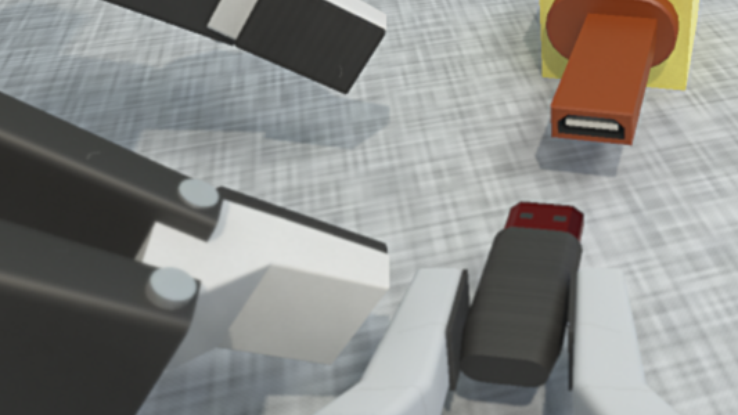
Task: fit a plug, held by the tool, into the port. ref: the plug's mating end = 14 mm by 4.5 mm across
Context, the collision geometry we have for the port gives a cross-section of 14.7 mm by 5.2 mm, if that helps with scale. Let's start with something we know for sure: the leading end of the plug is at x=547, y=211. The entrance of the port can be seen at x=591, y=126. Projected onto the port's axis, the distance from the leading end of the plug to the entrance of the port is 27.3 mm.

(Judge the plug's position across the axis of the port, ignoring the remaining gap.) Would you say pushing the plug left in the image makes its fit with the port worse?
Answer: Yes
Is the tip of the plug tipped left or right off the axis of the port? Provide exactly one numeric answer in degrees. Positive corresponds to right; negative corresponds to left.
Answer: -3
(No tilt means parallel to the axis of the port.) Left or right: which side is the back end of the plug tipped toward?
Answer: Right
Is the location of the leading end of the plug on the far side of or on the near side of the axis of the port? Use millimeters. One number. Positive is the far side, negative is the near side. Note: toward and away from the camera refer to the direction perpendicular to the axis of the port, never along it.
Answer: 2
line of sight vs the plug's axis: 42 deg
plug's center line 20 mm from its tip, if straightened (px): x=521, y=287
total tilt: 3 deg
